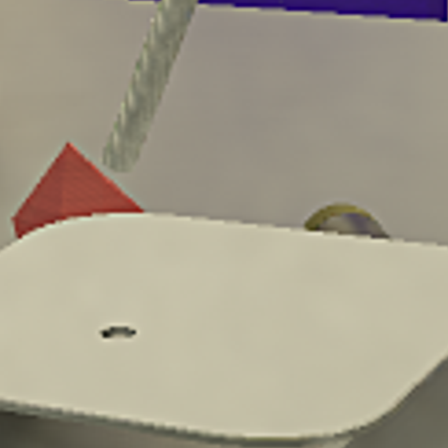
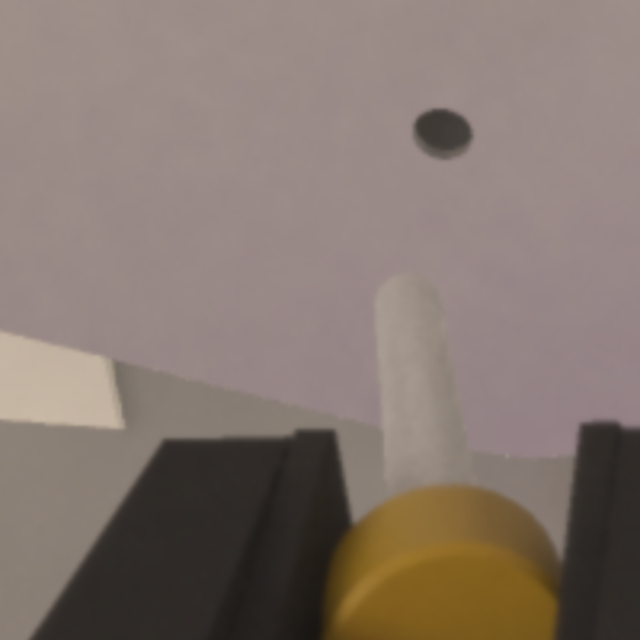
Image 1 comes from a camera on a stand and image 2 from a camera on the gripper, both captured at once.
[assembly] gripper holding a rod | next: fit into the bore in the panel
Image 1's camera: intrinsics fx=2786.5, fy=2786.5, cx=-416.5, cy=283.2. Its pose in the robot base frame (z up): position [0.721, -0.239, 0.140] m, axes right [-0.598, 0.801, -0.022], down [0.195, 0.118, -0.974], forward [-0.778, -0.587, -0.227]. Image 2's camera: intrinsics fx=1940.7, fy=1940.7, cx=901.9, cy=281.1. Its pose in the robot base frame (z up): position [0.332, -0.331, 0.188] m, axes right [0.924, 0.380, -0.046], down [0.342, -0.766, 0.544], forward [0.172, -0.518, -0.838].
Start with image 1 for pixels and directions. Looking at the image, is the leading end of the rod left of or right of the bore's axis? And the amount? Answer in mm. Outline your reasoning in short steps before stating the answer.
Tip at [117, 163], bore at [117, 333]
Gap along the axis ≈ 29.0 mm
Pushed straight in, it lands at [124, 334]
Its miss has a component of 6.5 px right
Scale that way ≈ 6.28 px/mm
Offset = 6.5 / 6.28 = 1.0 mm
=> right, 1.0 mm
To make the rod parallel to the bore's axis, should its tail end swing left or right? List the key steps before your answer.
Tip at [117, 163]
20 mm back along its center line: [157, 57]
If it were straight, that would be at [113, 41]
The difference has a component of 43.7 px right
At about 6.57 px/mm, that's 43.7 / 6.57 = 6.7 mm
Its tail end leans asin(6.7 / 20) = 20° that way, so its tip points left
=> left
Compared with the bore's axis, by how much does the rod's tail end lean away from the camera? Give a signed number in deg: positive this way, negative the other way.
-14
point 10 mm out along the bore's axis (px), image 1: [115, 275]
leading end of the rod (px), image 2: [408, 304]
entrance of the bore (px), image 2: [442, 134]
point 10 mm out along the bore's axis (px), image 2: [429, 191]
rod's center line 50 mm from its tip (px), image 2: [435, 517]
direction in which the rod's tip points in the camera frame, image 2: [-0.27, -0.24, 0.93]
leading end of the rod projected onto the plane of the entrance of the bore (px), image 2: [449, 124]
